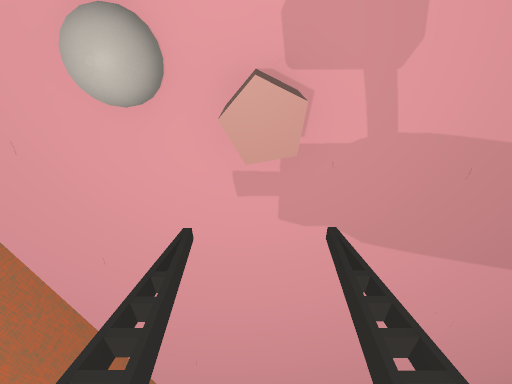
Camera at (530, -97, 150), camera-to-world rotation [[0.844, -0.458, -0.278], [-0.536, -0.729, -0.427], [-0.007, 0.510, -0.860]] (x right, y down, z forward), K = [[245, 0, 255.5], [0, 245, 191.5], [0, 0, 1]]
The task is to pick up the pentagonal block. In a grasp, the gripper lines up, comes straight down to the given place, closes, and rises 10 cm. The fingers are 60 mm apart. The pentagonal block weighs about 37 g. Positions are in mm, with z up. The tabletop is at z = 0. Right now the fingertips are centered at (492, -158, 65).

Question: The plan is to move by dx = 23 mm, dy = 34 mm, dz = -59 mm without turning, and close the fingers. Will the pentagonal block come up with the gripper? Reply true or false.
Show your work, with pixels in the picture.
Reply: Open fingertips: (209, 109) and (314, 108)
Their height above the table: 7 mm
Way in: clear.
The fingers overlap it by 28 mm from their tips.
Width at the pads: 40 mm
Once gripped, the pads press on it head-on.
Weight: about 37 g
Center of mass: (263, 116), 3 mm horizontally from the middle of where it's gripped
The pads can hold that.
Answer: true
